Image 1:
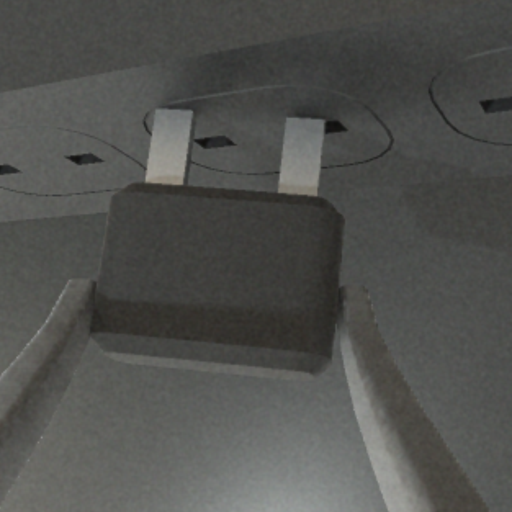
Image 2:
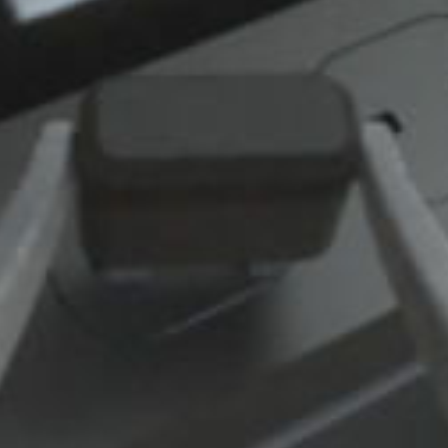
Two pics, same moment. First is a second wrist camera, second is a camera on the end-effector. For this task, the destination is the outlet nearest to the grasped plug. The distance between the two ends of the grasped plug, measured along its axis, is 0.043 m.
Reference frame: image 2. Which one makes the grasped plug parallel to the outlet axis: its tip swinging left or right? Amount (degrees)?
Right, 1 degree
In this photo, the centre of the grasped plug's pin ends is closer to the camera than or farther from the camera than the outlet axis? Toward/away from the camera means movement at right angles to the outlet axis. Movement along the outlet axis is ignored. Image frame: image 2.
Closer
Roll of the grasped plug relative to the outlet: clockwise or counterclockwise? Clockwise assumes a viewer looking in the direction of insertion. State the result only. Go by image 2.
Clockwise
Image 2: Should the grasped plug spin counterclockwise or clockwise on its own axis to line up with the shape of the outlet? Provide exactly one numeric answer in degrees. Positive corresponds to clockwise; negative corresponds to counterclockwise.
-23
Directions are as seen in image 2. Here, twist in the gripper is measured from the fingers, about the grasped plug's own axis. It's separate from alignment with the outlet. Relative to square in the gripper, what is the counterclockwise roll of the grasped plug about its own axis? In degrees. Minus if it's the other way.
5
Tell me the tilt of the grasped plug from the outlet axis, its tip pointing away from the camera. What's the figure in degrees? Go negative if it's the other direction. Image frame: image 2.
-1
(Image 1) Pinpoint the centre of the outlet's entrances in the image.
(267, 135)
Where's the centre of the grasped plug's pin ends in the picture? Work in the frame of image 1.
(240, 116)
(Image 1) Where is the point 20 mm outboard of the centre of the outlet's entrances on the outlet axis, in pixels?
(257, 243)
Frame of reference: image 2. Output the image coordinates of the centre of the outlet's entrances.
(169, 222)
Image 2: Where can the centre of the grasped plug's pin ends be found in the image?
(197, 268)
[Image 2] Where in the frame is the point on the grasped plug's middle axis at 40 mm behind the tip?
(220, 127)
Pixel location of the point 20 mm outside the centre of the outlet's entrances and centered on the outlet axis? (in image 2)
(174, 156)
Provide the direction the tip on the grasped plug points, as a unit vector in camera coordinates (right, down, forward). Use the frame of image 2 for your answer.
[-0.09, 0.65, 0.75]
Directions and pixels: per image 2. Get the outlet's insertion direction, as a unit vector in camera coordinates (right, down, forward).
[-0.07, 0.65, 0.76]
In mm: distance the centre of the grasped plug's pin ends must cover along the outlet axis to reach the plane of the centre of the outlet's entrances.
0.5 mm
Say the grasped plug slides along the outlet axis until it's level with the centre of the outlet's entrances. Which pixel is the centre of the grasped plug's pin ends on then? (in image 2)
(197, 269)
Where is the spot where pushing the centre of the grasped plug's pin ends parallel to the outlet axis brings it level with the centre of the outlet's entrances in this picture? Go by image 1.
(241, 113)
